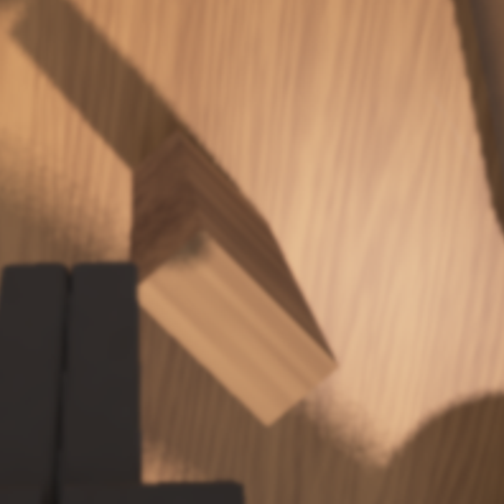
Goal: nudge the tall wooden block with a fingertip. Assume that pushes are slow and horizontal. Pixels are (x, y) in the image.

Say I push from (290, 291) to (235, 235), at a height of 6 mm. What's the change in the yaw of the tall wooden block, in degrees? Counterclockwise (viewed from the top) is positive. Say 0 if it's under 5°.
0
